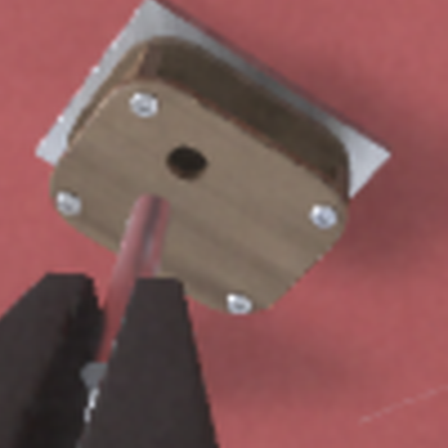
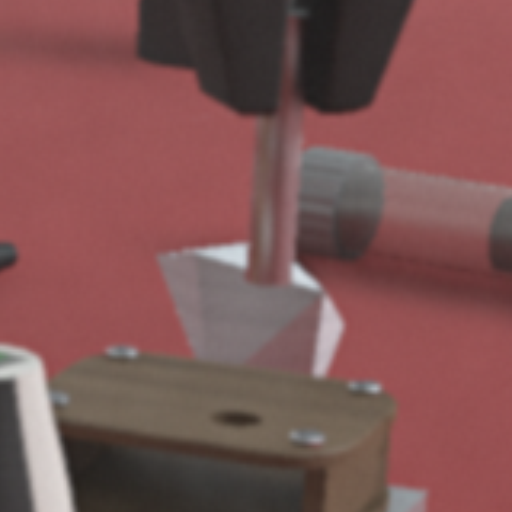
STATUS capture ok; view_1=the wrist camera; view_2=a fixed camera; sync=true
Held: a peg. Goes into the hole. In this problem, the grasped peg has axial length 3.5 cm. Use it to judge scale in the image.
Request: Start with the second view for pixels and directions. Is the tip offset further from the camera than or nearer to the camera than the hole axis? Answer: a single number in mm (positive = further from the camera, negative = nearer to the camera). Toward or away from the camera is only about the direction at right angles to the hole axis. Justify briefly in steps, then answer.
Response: The second view: tip at (268, 280), hole at (235, 418)
The first view: tip at (153, 210), hole at (186, 163)
Let g be the gap along the axis, d the offset away from the second view's camera, and s the offset to the right in the second view
s ≈ 3.1 mm
In the second view it looks 17.9 mm out along the axis: 0.96 g + 0.29 d = 17.9
In the first view it looks 8.0 mm out along the axis: 0.61 g + 0.79 d - 0.03 s = 8.0
Solving: g = 20.3 mm, d = -5.4 mm
=> -5.4

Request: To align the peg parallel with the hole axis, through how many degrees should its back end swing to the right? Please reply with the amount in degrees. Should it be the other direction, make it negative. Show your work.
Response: Tip at (268, 280)
20 mm back along its center line: (278, 127)
If it were straight, that would be at (278, 127)
The difference has a component of 0.0 px to the right
At about 8.01 px/mm, that's 0.0 / 8.01 = 0.0 mm
Its back end leans asin(0.0 / 20) = 0° that way
=> 0
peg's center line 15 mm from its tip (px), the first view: (134, 277)
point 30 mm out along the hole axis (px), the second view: (249, 197)
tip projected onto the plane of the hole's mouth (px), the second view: (258, 432)
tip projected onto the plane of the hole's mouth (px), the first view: (177, 132)

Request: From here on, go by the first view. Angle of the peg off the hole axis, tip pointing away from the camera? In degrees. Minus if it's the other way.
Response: 0

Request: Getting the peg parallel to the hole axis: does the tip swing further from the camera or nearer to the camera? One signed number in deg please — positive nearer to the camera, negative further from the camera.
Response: 0
